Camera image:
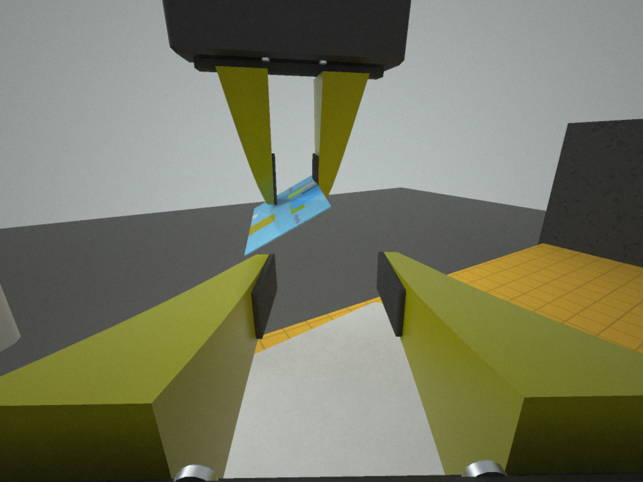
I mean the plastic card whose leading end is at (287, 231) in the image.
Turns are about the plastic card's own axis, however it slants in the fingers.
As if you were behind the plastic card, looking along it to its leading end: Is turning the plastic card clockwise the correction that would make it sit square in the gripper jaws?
No

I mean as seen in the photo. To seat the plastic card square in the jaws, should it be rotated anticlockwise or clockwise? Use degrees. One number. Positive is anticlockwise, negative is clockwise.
-29.6

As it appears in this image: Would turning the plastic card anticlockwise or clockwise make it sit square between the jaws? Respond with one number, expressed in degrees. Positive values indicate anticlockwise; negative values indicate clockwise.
-29.6

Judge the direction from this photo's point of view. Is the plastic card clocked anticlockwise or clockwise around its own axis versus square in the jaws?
Anticlockwise
